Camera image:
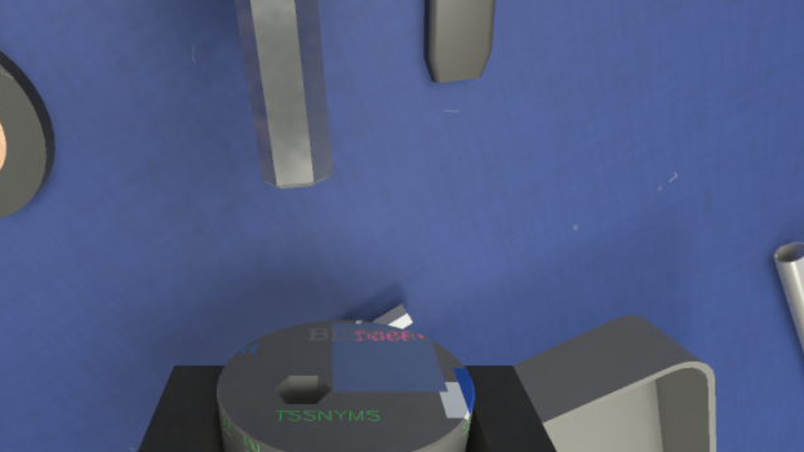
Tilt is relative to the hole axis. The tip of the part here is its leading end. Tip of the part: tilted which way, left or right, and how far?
6° to the right

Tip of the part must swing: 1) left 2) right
1

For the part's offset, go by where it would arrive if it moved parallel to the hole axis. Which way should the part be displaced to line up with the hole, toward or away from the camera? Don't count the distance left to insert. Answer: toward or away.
away

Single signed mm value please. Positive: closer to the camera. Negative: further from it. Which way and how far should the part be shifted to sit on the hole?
-3.7
